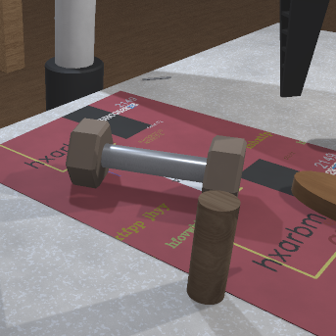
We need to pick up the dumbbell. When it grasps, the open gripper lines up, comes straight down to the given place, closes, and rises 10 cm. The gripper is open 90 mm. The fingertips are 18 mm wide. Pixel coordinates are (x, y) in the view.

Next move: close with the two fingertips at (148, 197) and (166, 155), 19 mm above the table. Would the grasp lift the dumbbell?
Yes.
